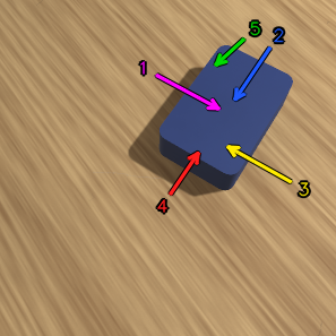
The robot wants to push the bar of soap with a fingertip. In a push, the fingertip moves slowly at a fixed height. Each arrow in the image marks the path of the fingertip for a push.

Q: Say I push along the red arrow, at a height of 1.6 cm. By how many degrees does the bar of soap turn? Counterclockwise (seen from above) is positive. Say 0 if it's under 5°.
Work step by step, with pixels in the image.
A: The push goes from (170, 193) to (198, 153).
In the image, it goes mostly up.
The center of mass is at (225, 114).
The push's line passes through the center of mass.
Pushing up, through the center of mass, slides it with almost no turn.
Answer: 0
